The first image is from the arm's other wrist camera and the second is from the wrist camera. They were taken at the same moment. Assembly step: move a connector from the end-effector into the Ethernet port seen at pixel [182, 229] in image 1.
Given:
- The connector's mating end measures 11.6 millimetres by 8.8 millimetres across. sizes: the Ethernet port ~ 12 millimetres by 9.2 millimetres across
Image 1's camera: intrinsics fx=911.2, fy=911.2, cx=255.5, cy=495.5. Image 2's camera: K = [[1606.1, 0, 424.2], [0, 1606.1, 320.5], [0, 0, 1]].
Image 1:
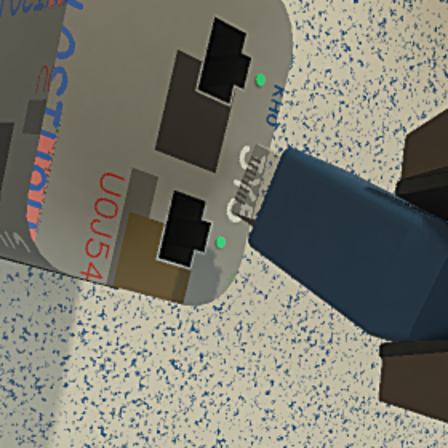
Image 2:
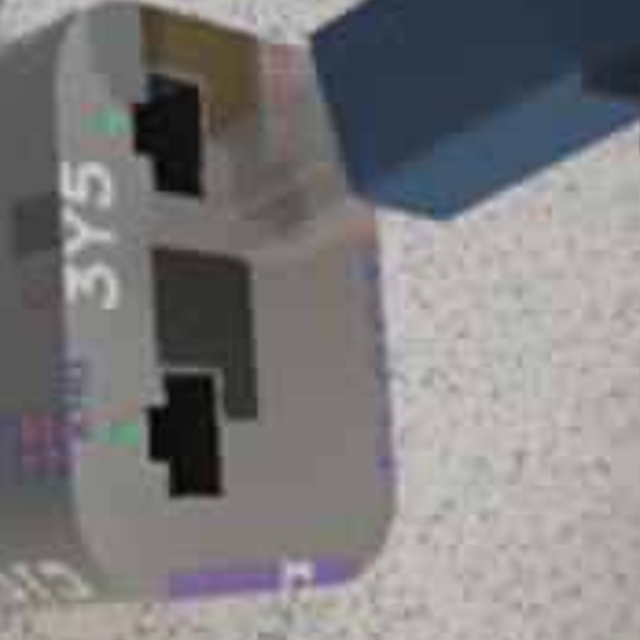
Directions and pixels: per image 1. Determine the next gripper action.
Tilt the connector's back end 13° toward the top of the picture and 9° to the far side, pivoting on its tip. Move the connector 0.009 m toward the bottom of the picture and 0.006 m to the near side. Then guide it straight in.
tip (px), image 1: (257, 183)
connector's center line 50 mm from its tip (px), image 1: (425, 286)
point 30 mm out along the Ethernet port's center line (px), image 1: (285, 245)
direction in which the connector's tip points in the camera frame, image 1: [-0.43, -0.52, 0.74]
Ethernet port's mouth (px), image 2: (176, 136)
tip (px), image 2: (243, 206)
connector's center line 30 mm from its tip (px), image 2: (519, 49)
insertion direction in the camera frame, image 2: [-0.77, 0.15, 0.62]
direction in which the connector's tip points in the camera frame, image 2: [-0.79, 0.38, 0.48]
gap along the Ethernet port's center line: 0.013 m
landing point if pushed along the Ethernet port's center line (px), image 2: (147, 232)
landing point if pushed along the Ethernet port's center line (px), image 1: (215, 180)
